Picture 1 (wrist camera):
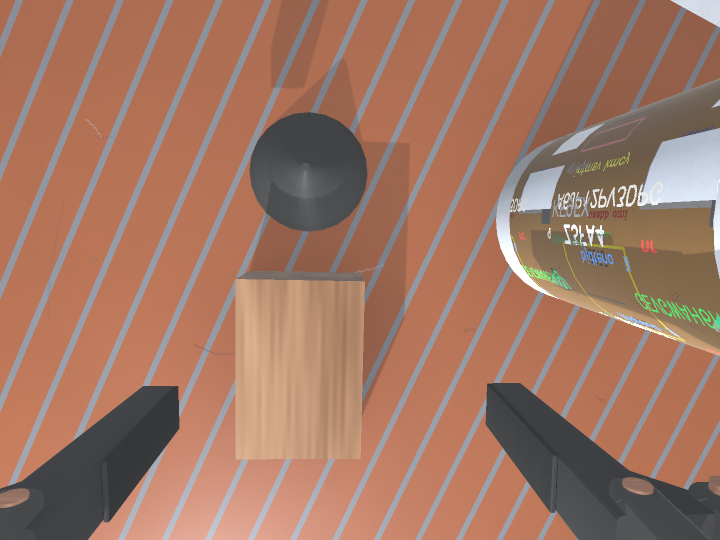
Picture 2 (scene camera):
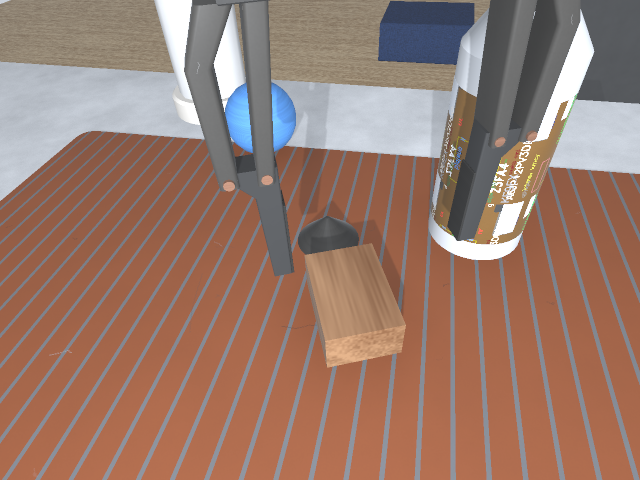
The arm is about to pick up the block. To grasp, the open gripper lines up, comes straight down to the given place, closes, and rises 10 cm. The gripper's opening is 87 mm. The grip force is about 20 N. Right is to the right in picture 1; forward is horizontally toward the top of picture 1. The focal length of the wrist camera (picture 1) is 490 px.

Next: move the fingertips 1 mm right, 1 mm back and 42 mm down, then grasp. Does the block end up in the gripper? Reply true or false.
true

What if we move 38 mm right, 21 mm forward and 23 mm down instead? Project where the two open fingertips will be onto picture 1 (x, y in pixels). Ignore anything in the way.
(318, 316) and (579, 316)

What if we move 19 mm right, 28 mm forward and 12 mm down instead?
(251, 300) and (535, 300)

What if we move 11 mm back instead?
(180, 445) and (485, 441)

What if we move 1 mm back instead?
(179, 411) and (485, 408)
